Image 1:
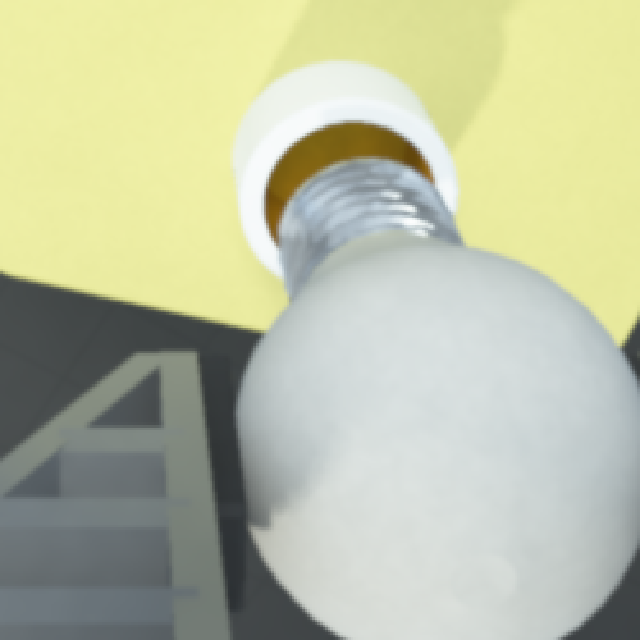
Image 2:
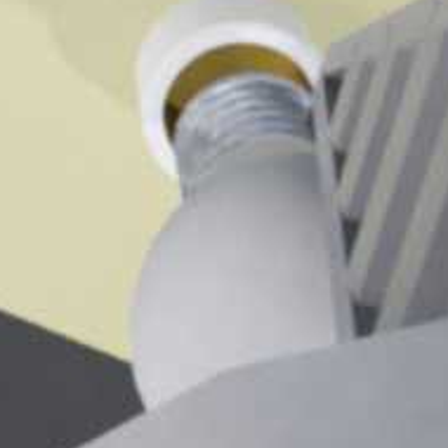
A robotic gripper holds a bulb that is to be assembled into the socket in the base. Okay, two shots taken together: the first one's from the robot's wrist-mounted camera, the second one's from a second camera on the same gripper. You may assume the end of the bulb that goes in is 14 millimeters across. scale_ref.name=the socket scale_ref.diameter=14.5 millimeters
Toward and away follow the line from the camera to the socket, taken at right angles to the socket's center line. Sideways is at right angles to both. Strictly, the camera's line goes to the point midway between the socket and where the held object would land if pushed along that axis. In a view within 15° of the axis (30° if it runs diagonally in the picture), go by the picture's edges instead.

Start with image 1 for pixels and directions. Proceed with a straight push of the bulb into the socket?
Yes. It's lined up and straight, so slide it straight in.
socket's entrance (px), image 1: [349, 202]
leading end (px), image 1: [363, 235]
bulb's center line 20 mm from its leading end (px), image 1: [409, 367]
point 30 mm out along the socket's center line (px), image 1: [416, 396]
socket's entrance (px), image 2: [239, 113]
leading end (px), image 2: [249, 141]
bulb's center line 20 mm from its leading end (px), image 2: [287, 259]
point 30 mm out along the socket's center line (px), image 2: [295, 289]
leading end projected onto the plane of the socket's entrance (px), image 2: [240, 111]
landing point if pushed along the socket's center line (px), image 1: [352, 202]
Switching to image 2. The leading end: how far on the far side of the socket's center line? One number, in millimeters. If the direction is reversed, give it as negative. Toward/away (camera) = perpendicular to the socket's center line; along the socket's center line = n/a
-0.2
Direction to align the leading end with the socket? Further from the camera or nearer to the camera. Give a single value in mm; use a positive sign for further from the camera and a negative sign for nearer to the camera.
0.2
